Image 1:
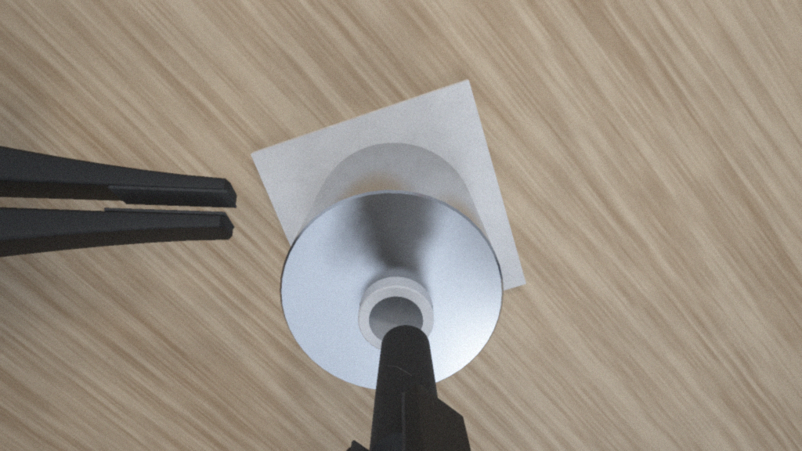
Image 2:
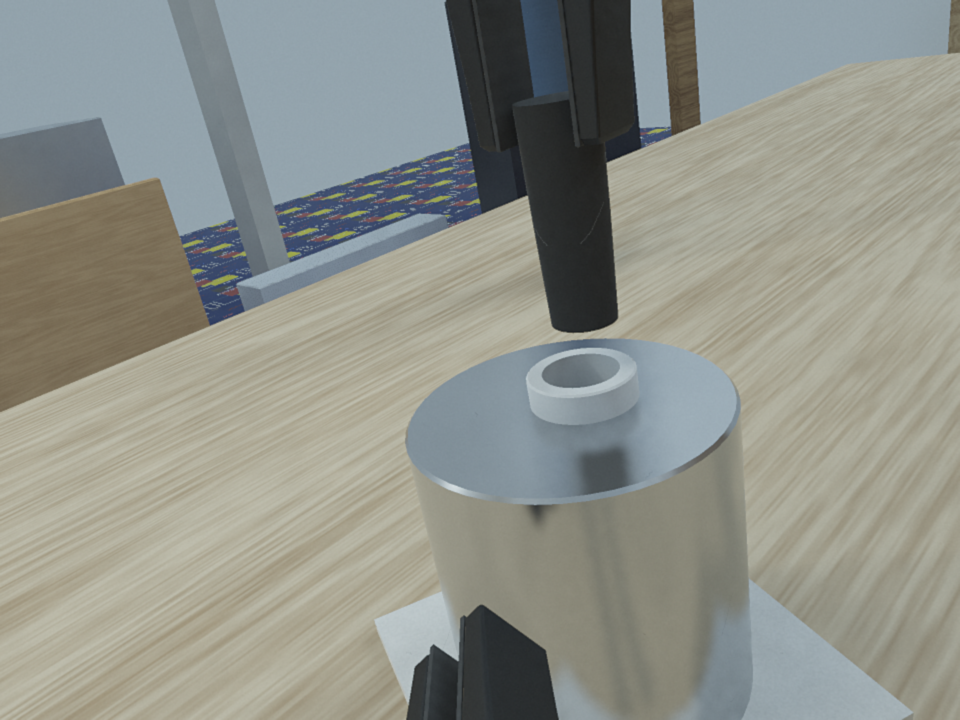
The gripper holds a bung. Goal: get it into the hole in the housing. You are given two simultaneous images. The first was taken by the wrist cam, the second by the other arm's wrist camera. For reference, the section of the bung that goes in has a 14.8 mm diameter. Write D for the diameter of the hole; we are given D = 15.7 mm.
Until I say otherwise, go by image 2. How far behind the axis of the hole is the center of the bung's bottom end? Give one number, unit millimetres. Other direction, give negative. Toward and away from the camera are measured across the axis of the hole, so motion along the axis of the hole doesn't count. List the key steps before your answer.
Image 2: tip at (584, 319), hole at (580, 370)
Image 1: tip at (405, 346), hole at (395, 320)
Let g be the gap along the axis, d the offset away from image 2's camera, and s the offset to the right in image 2
s ≈ 2.2 mm
In image 2 it looks 9.8 mm out along the axis: 0.91 g + 0.42 d = 9.8
In image 1 it looks 2.7 mm across the axis (right is positive): 0.99 d - 0.12 s = 2.7
Solving: g = 9.4 mm, d = 3.0 mm
Answer: 3.0
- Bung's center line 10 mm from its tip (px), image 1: (405, 367)
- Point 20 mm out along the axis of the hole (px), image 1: (395, 360)
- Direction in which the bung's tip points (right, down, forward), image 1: [0.00, -0.34, 0.94]
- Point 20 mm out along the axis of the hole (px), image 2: (567, 275)
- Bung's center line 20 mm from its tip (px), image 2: (571, 221)
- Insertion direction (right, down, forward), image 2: [0.17, 0.90, 0.39]
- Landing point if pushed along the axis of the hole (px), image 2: (590, 362)
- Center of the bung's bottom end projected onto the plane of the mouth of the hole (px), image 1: (405, 328)
